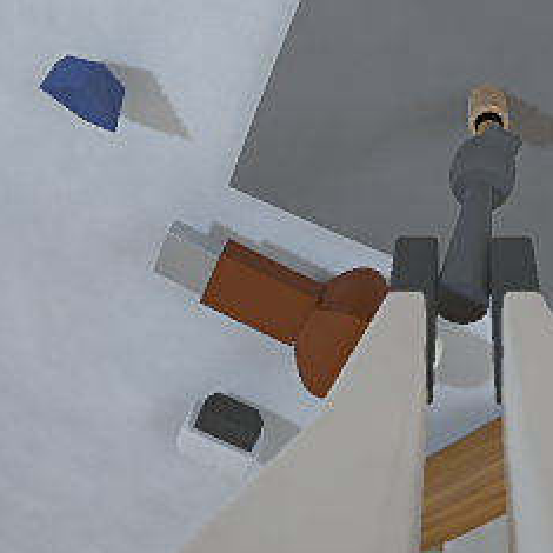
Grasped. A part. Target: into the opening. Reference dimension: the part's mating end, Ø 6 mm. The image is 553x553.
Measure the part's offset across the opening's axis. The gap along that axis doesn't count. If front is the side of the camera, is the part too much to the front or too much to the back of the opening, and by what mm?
Too much to the front, 1 mm.

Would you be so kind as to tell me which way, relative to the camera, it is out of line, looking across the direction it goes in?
Toward the camera

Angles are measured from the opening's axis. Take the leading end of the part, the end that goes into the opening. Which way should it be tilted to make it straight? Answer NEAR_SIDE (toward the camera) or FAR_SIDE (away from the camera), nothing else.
FAR_SIDE

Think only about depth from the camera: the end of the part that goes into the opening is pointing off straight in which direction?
Toward the camera

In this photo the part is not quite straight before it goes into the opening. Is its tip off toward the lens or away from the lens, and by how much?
Toward the lens, 3°

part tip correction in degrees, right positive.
-6
